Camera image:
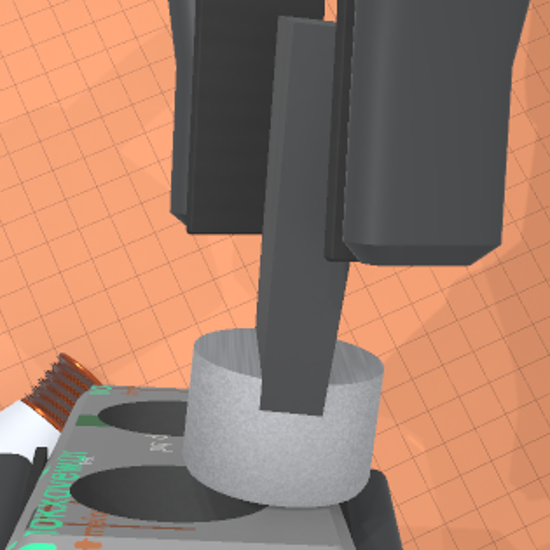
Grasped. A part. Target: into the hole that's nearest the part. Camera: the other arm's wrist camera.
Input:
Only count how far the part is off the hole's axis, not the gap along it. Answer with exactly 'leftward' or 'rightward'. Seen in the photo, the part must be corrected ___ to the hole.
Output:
leftward
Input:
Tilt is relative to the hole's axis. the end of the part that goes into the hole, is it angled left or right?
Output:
left
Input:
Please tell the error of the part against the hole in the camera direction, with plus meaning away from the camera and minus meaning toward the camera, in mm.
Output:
+4 mm
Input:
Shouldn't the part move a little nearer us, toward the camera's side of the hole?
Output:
Yes
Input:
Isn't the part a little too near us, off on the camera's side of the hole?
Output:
No
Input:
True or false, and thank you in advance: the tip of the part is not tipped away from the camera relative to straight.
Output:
False
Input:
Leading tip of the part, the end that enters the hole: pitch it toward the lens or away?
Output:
Toward the lens
